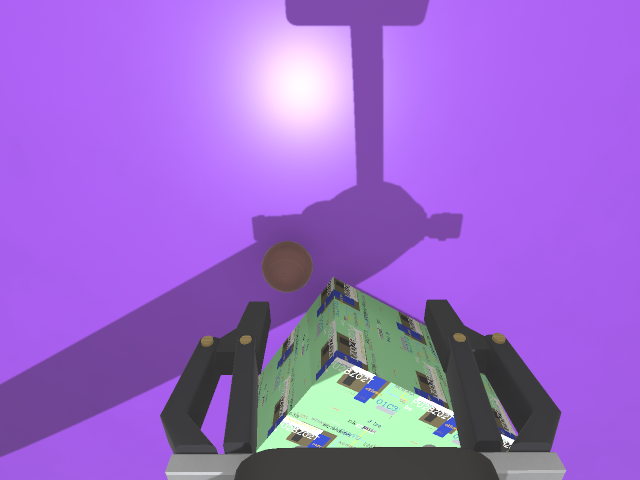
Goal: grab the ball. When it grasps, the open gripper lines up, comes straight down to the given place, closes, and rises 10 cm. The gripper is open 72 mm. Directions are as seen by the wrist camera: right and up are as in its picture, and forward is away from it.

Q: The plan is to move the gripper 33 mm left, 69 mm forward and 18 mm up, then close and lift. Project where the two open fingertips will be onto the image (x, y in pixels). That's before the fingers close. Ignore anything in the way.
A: (234, 264) and (344, 263)

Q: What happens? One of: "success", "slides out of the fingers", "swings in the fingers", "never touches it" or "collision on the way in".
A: success

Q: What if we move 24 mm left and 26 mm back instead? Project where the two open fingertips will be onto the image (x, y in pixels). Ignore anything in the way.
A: (201, 324) and (383, 323)

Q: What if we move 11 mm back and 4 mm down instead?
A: (266, 325) and (432, 323)

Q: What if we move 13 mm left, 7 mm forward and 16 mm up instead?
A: (245, 275) and (394, 274)

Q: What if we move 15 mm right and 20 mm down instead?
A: (303, 354) and (458, 352)

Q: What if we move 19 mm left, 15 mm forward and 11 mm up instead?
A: (236, 284) and (378, 283)

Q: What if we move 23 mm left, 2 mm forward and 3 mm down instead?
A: (222, 318) and (375, 316)

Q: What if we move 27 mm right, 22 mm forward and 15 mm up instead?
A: (327, 274) and (465, 272)
